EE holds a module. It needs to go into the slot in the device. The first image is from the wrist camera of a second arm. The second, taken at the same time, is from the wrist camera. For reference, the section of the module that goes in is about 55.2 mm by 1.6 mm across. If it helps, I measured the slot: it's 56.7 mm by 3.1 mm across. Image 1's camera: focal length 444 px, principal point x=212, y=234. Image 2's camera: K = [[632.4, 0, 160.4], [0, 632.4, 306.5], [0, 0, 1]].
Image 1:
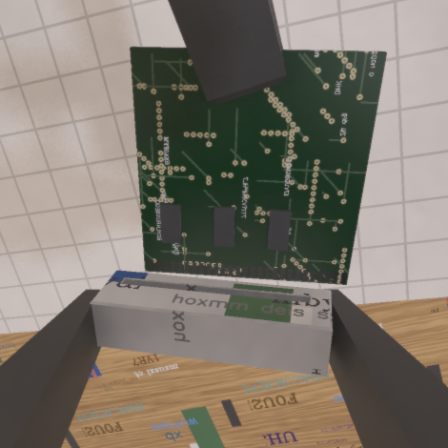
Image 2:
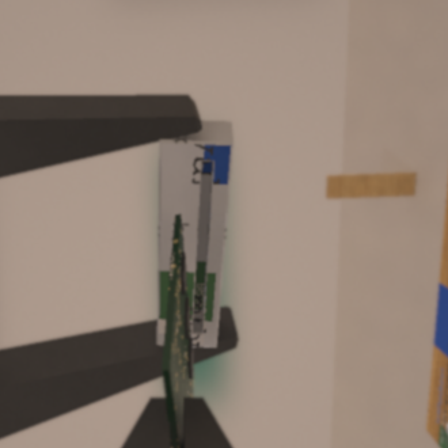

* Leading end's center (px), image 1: x=243, y=276
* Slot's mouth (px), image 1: x=212, y=289
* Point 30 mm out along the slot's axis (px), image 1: x=209, y=194
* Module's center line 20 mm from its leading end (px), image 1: x=247, y=210
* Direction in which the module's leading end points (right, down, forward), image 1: [-0.01, 0.89, 0.45]
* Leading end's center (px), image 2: x=185, y=299
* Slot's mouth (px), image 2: x=201, y=255
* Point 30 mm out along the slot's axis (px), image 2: x=201, y=318
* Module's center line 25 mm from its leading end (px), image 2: x=182, y=358
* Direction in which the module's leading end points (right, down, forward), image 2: [0.06, -0.61, 0.79]
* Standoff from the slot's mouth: 8.0 mm
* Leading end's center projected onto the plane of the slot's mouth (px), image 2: x=186, y=283
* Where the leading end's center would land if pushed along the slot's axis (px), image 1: x=243, y=300
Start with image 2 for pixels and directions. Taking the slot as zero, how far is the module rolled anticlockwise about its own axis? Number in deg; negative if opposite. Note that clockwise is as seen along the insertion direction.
6
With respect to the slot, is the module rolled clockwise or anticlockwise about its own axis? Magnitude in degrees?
6° anticlockwise
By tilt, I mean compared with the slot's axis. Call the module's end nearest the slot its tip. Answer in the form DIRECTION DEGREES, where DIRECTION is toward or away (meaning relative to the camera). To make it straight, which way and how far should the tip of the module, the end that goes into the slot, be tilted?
away 2
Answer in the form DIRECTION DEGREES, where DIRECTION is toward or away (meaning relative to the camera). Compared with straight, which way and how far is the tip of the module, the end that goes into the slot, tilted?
toward 2
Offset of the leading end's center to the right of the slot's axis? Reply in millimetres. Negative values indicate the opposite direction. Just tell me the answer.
-4.4
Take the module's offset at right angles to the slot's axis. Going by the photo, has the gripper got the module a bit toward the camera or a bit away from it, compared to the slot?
A bit away from the camera, 9.8 mm.
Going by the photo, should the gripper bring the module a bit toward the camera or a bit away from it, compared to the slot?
A bit toward the camera, 9.8 mm.
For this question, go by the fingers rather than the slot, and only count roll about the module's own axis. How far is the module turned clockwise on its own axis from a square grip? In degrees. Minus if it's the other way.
-4
